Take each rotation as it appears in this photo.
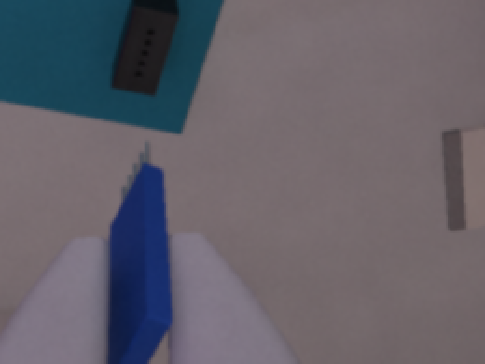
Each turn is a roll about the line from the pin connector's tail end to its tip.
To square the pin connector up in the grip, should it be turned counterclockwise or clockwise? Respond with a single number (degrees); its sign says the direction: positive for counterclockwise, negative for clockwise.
+24.2
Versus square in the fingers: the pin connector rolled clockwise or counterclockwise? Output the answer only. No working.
clockwise
